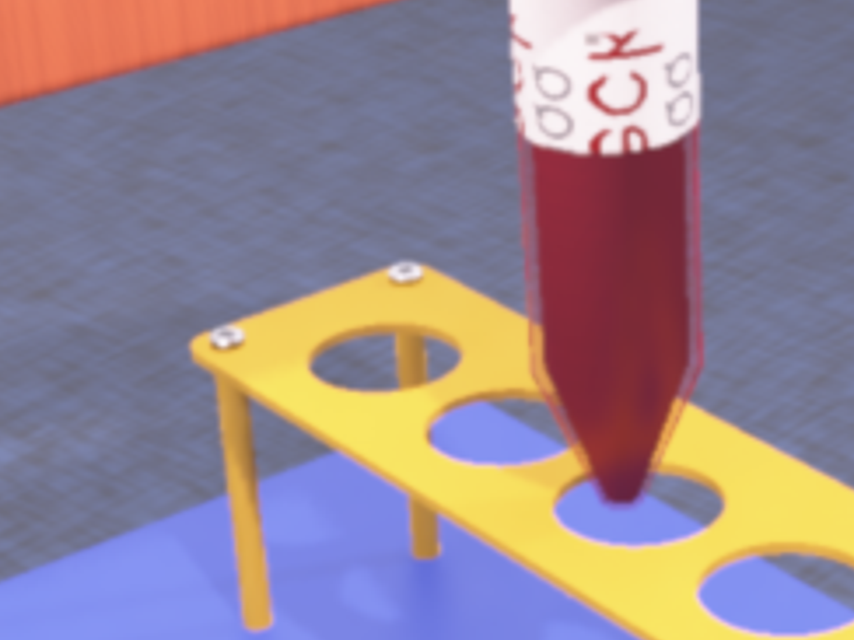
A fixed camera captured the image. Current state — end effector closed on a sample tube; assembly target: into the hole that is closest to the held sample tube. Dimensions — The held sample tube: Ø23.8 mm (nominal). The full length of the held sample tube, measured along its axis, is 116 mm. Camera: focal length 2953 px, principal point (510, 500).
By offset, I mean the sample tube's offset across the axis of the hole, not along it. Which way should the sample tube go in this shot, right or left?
It should go right.
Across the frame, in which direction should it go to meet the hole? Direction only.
right
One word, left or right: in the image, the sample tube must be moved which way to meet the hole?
right
